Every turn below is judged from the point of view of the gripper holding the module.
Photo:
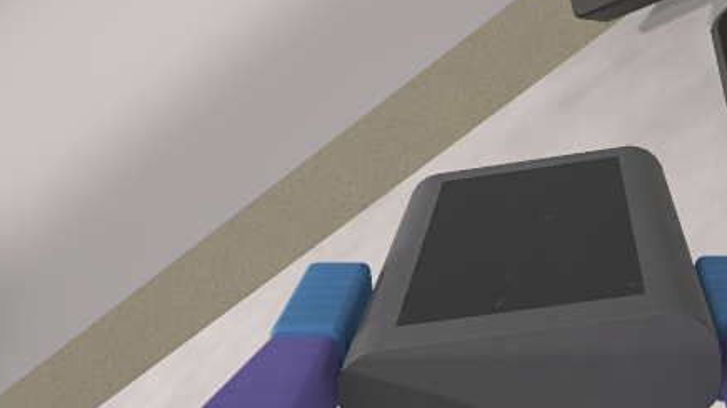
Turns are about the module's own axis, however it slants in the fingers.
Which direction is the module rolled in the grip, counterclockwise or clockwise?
counterclockwise

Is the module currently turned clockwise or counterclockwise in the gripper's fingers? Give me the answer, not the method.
counterclockwise

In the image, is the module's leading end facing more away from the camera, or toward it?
away
